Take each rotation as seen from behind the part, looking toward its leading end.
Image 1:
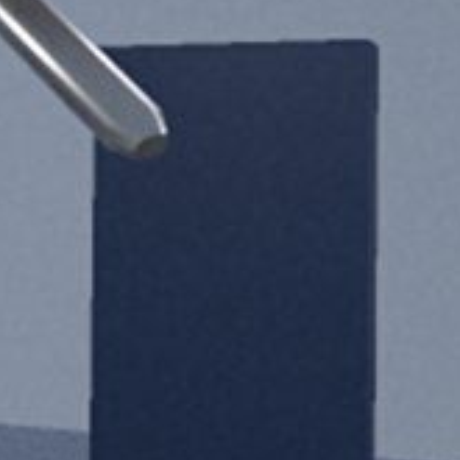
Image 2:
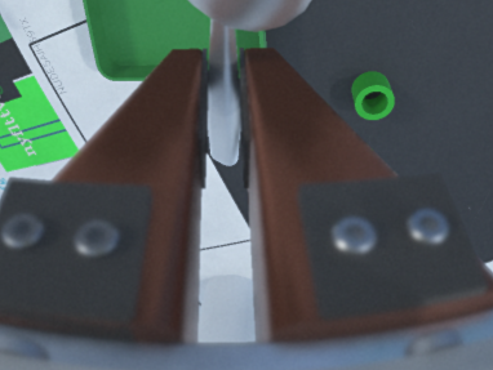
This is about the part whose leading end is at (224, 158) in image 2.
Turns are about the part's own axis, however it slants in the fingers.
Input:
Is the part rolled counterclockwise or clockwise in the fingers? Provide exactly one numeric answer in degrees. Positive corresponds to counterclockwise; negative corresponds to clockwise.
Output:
-31
